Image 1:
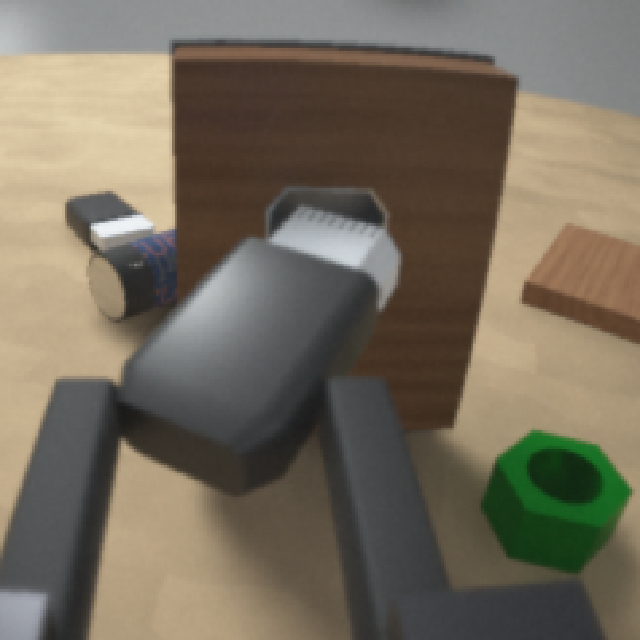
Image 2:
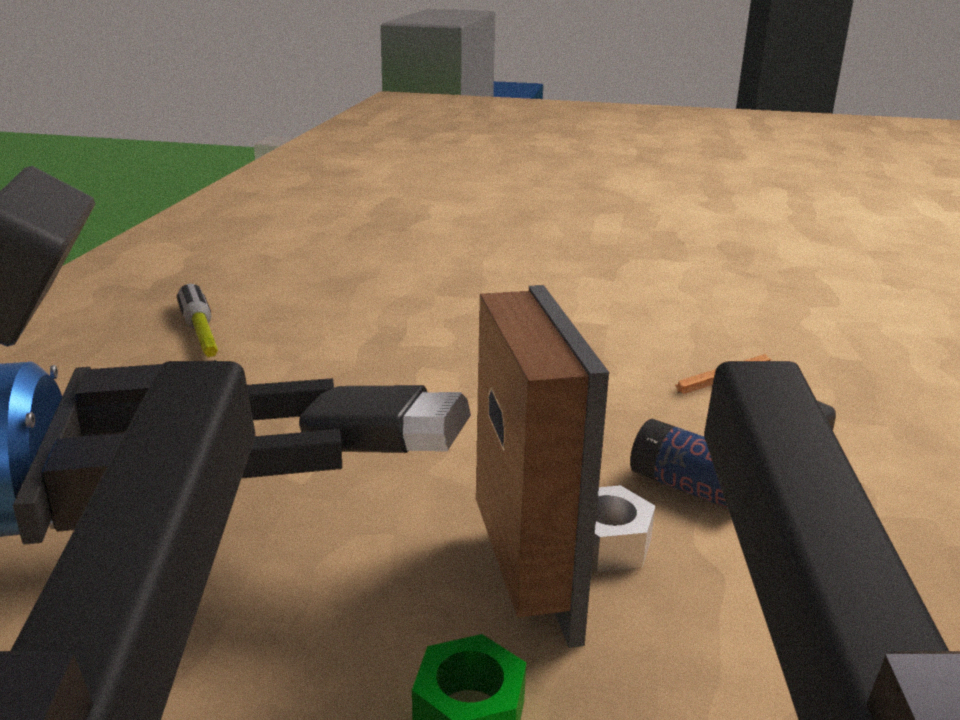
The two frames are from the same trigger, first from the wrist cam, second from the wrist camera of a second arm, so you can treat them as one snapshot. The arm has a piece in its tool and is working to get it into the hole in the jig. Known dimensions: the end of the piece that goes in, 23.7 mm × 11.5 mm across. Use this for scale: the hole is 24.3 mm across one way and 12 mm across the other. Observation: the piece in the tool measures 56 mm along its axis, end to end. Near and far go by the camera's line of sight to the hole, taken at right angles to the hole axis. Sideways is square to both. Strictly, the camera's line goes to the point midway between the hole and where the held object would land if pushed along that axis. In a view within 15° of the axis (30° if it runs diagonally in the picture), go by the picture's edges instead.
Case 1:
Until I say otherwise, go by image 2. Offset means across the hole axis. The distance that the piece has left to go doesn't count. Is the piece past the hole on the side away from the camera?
No

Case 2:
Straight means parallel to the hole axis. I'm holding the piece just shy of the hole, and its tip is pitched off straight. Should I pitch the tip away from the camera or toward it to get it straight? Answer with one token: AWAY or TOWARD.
AWAY

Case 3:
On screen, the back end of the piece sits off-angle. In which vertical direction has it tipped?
Up

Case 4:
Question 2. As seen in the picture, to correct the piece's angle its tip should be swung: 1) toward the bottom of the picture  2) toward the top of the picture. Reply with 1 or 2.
2
